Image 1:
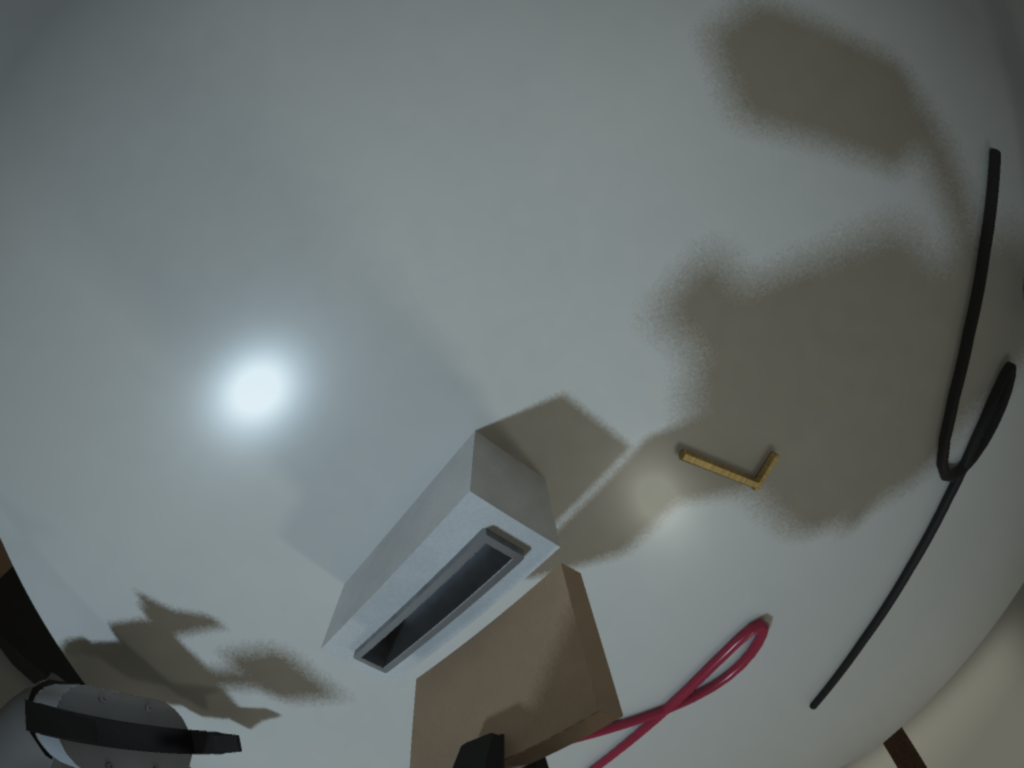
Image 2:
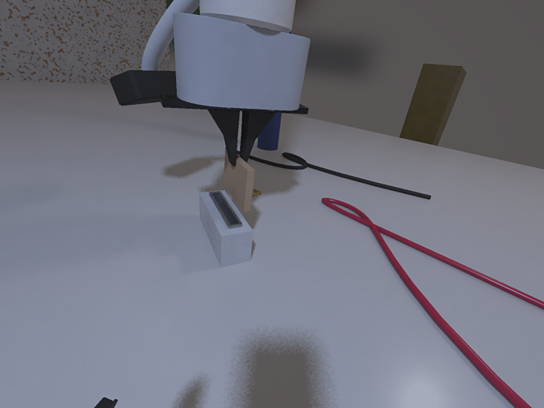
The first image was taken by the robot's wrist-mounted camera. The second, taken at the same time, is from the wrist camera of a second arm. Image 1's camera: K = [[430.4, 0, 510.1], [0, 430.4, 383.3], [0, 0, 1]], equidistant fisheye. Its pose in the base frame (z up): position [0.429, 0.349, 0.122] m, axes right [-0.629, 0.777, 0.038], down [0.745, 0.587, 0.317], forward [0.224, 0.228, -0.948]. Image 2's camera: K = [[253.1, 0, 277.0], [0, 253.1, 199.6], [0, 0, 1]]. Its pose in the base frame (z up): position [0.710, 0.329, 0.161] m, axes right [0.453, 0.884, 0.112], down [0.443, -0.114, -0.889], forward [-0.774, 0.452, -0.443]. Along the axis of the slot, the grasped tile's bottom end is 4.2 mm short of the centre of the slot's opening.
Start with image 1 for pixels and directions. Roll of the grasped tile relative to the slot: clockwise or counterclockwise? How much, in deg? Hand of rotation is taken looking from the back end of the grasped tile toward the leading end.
0.0 degrees
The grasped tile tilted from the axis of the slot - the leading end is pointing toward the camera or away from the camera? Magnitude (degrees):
0.6 degrees toward
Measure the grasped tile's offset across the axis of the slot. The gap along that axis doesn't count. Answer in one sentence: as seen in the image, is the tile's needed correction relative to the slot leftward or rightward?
Its needed correction is leftward.
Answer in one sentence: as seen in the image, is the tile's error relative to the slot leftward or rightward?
Its error is rightward.
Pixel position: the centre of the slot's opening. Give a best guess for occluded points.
(425, 618)
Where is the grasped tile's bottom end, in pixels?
(488, 635)
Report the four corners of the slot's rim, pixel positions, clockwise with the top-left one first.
(361, 658), (485, 543), (512, 559), (383, 668)
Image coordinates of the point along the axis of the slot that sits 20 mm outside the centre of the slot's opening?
(416, 680)
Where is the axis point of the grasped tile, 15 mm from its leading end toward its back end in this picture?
(491, 683)
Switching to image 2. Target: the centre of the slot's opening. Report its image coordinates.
(224, 206)
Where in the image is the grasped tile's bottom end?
(235, 196)
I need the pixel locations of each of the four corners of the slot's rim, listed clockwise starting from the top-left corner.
(211, 192), (218, 191), (239, 223), (230, 224)
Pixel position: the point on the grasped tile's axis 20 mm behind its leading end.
(237, 177)
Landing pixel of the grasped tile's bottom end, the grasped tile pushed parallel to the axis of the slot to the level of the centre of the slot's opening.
(235, 200)
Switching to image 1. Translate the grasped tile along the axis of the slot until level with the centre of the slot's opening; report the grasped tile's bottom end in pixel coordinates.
(488, 623)
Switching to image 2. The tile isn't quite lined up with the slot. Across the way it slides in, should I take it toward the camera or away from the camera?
toward
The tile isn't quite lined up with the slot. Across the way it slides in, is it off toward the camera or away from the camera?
away
